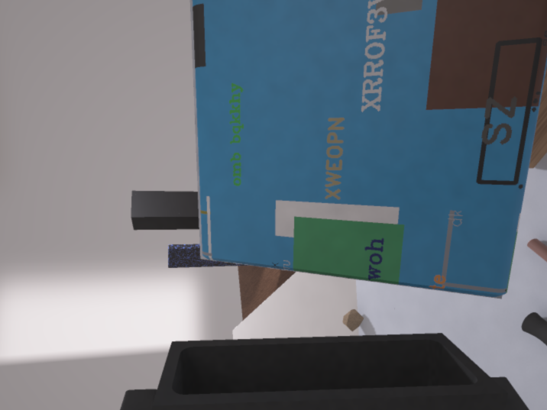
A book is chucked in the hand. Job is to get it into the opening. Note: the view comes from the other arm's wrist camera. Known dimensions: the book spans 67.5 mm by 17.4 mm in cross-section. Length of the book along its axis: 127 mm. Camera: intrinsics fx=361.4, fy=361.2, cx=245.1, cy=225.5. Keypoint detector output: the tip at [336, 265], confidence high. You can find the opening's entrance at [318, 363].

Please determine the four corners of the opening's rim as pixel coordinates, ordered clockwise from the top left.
[181, 347], [437, 339], [483, 384], [169, 395]

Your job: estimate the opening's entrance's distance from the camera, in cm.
9.5 cm

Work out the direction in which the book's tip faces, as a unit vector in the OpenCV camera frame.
[0.01, 0.97, 0.24]

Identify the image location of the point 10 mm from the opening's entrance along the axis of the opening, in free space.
[320, 326]

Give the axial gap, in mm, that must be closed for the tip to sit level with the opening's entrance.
22.6 mm

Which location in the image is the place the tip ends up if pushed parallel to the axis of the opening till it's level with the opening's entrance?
[332, 347]

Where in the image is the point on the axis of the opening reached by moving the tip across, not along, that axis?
[322, 275]

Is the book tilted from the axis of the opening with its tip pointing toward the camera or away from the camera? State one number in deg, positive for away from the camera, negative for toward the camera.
0

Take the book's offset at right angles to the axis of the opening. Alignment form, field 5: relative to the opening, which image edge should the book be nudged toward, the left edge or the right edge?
Left edge

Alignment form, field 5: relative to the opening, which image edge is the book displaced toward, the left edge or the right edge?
Right edge

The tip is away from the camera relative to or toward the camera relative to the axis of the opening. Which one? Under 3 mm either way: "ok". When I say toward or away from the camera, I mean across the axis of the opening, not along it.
away

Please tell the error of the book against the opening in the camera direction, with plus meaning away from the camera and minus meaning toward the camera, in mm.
+8.0 mm

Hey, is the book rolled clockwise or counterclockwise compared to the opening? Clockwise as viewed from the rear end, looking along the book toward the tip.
clockwise

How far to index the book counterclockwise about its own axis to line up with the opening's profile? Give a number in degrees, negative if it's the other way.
+25
